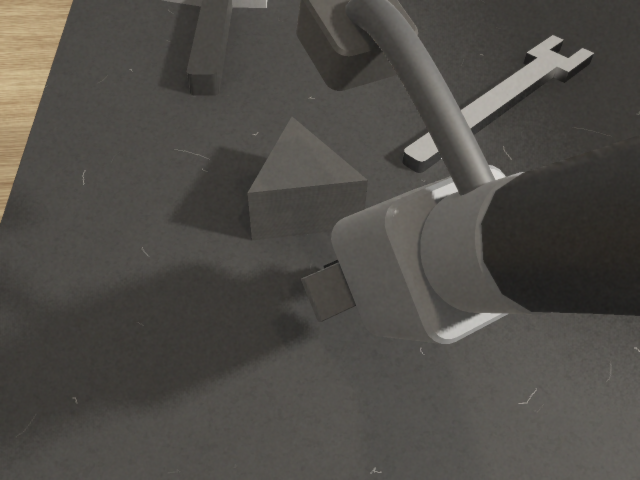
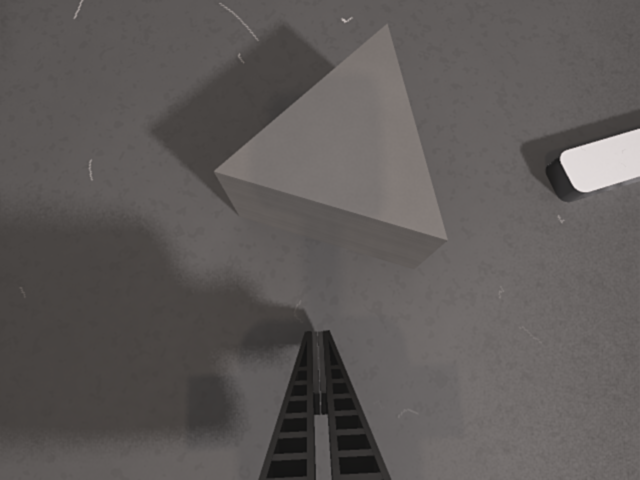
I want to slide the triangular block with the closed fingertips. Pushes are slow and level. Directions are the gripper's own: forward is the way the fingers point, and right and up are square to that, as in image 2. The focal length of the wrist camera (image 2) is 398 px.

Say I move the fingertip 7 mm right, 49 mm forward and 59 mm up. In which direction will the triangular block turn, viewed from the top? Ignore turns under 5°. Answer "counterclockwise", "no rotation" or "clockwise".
clockwise

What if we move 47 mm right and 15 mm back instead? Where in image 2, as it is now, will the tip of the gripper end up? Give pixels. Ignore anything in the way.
[456, 362]
